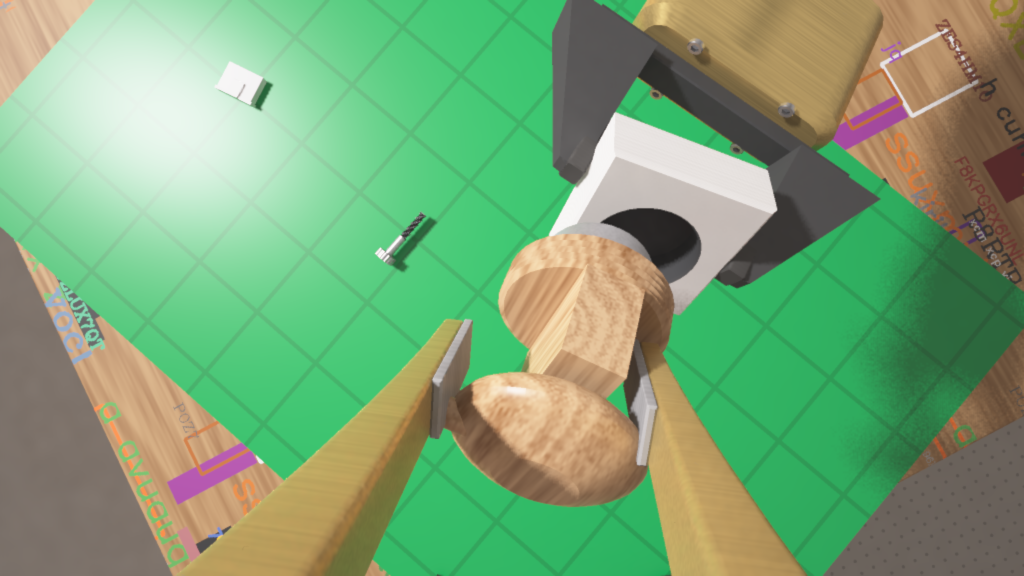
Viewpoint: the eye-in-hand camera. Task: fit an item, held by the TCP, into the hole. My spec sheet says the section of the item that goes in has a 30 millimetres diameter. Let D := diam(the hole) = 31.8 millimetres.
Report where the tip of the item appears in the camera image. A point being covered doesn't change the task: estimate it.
(598, 262)

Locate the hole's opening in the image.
(642, 250)

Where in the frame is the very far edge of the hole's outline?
(640, 286)

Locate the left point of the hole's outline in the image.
(588, 250)

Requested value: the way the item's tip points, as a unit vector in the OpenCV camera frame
[0.29, -0.71, 0.64]

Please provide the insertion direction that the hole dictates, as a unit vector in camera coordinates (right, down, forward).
[0.13, -0.74, 0.66]

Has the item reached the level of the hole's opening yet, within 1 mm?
no

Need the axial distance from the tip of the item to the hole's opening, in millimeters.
13.3 mm

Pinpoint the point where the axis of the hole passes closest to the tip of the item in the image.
(643, 284)

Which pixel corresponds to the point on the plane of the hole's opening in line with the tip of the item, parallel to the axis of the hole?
(600, 229)

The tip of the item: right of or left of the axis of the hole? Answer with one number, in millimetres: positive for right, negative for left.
-12.2

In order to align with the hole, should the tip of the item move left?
no

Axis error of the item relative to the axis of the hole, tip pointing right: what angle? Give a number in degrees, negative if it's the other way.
9

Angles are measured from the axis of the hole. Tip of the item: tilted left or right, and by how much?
Right by 9°

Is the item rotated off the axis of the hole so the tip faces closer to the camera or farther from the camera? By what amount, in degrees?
farther, 1°

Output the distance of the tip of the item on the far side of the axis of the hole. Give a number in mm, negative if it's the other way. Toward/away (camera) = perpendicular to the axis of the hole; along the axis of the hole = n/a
-8.5

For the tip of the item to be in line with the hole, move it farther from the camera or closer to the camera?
farther

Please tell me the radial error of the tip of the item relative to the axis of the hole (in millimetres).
14.9 mm
